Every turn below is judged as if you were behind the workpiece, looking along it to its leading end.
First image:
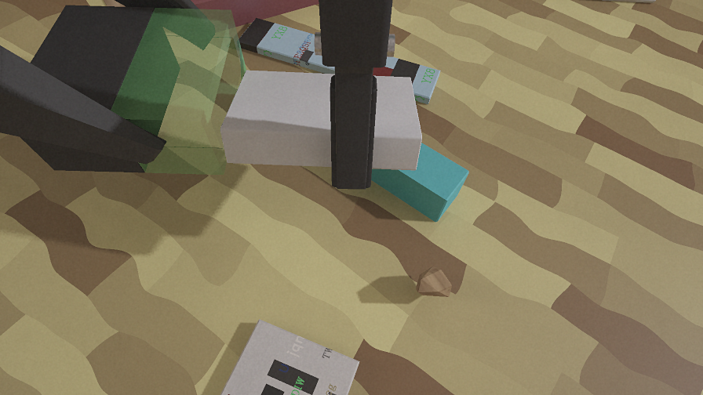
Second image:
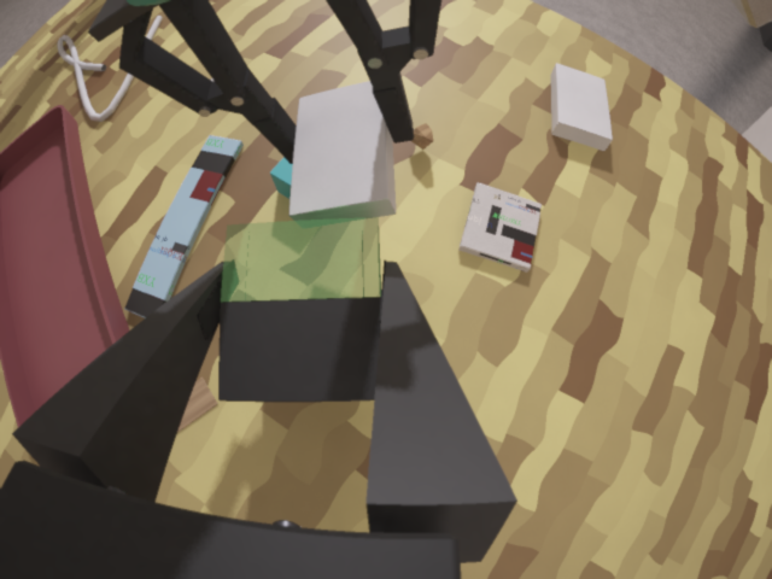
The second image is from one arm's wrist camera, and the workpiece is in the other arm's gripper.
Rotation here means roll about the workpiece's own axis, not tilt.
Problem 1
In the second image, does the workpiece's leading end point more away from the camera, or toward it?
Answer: Toward
